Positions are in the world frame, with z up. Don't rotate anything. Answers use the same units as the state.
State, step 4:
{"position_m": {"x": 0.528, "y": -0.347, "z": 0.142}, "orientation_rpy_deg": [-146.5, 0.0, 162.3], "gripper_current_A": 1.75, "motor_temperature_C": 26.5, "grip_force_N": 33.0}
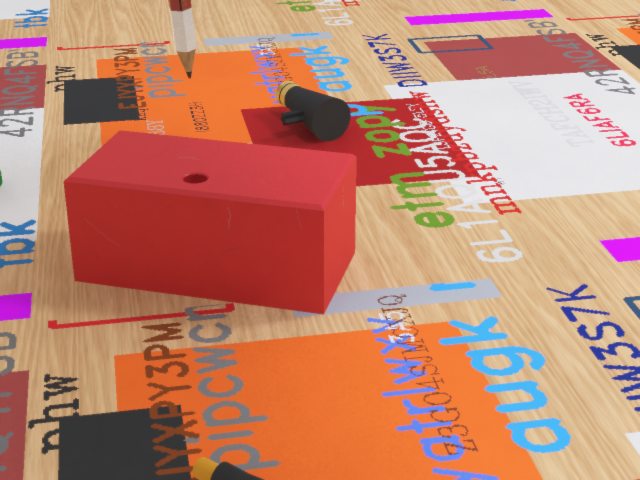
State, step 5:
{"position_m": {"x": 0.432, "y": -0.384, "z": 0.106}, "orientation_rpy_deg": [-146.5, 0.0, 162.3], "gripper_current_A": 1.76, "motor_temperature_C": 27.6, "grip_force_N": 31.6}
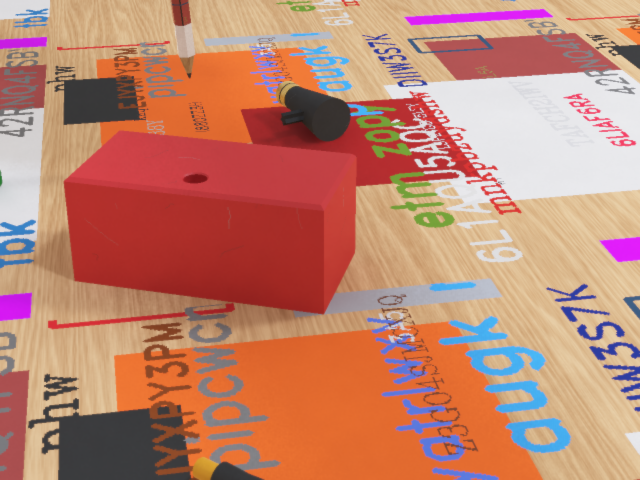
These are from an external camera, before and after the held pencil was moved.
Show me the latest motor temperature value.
27.6 C
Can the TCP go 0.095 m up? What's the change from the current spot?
{"x": 0.000, "y": 0.000, "z": 0.095}
